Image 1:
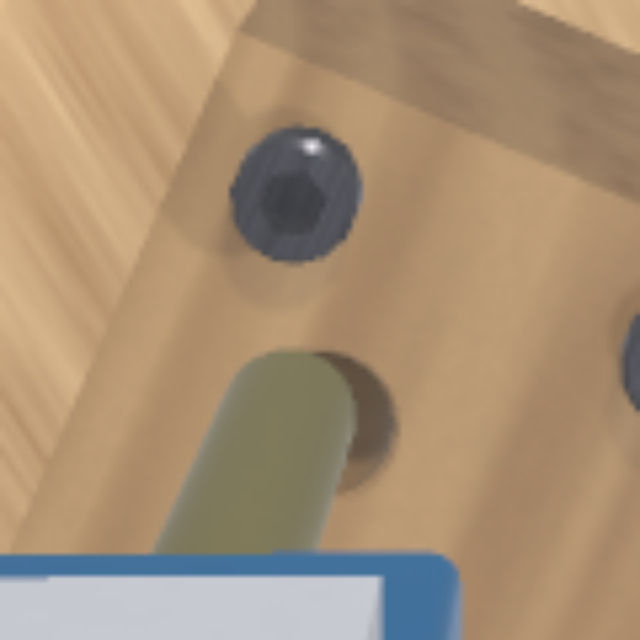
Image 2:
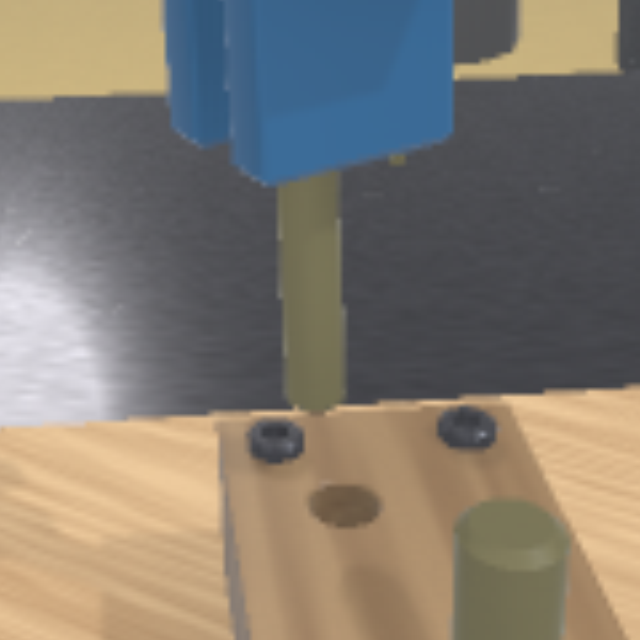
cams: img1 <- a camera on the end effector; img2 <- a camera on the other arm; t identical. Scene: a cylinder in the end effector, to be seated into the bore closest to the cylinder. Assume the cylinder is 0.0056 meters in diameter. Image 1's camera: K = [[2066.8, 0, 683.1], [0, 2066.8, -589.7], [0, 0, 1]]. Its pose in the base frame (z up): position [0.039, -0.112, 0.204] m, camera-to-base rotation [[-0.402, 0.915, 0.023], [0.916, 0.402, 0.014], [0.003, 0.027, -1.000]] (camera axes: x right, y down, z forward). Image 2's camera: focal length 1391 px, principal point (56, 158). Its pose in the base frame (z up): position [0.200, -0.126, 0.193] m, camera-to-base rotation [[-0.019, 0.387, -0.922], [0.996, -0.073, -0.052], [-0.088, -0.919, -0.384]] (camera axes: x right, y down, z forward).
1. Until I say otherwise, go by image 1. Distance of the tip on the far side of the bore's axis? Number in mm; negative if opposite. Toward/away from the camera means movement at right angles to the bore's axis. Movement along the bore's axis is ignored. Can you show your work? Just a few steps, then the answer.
Image 1: tip at (290, 409), bore at (319, 427)
Image 2: tip at (315, 401), bore at (344, 503)
Let g be the gap along the axis, d the offset away from image 1's camera, and s the offset to the right in image 1
s ≈ -1.4 mm
In image 1 it looks -0.3 mm out along the axis: 0.48 g + 0.87 d + 0.01 s = -0.3
In image 2 it looks 9.4 mm out along the axis: 0.8 g - 0.58 d + 0.14 s = 9.4
Solving: g = 8.4 mm, d = -5.0 mm
Final answer: -5.0
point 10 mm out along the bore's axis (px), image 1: (276, 554)
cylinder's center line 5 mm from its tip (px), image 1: (268, 468)
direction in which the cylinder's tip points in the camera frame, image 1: [-0.01, 0.02, 1.00]
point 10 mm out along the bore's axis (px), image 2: (343, 413)
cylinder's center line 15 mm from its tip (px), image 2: (310, 259)
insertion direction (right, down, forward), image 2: [0.09, 0.92, 0.38]
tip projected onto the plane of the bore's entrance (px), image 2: (317, 473)
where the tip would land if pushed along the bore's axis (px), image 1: (325, 316)

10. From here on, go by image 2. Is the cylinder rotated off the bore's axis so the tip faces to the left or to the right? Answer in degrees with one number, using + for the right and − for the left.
+1

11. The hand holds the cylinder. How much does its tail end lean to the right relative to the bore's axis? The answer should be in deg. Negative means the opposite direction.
-1
